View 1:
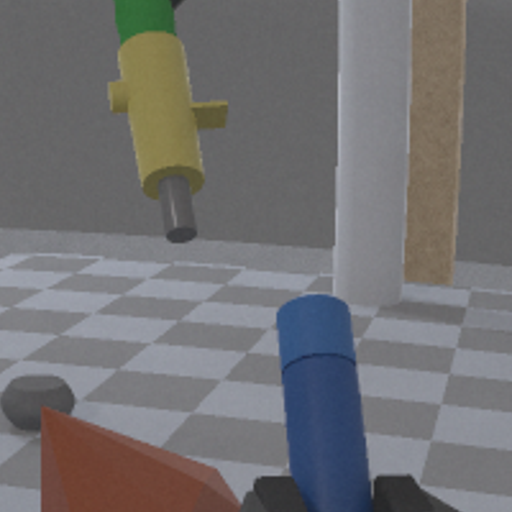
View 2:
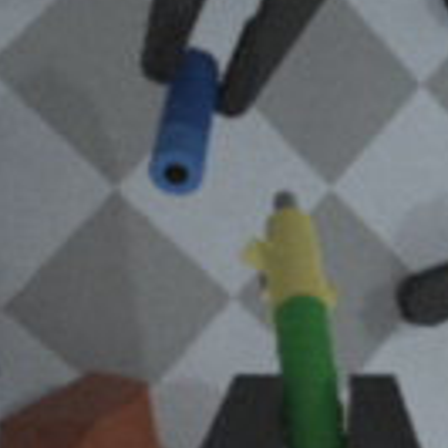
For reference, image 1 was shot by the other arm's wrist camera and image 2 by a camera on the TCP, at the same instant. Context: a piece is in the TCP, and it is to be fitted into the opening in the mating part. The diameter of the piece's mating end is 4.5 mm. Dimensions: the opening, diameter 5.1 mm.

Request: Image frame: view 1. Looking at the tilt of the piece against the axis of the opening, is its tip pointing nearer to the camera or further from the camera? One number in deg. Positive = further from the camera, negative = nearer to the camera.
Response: 4

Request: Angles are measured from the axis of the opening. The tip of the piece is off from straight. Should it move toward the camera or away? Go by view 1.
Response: toward

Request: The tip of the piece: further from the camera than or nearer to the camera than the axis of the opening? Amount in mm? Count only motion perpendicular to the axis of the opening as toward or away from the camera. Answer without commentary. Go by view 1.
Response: Nearer, 12.4 mm

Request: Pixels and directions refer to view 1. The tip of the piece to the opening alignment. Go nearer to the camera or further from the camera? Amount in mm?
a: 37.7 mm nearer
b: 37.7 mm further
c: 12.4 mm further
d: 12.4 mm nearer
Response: c

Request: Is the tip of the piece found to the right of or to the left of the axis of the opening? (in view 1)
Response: Left

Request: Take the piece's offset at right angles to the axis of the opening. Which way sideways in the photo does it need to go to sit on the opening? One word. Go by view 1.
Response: right

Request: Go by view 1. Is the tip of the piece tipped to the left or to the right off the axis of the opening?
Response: Right

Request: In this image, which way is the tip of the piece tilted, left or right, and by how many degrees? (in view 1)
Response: Right, 5 degrees
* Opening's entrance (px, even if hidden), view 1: [312, 312]
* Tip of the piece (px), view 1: [181, 235]
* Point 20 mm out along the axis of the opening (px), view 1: [299, 200]
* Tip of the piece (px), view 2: [284, 200]
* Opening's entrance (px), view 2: [175, 174]
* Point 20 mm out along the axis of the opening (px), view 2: [163, 238]
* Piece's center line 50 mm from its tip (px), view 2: [310, 390]
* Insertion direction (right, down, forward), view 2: [-0.03, -0.70, 0.72]
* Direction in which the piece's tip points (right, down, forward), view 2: [-0.14, -0.69, 0.71]
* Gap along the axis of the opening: 6.6 mm
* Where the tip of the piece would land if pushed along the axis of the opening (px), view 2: [285, 180]
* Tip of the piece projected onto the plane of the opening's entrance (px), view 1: [183, 275]
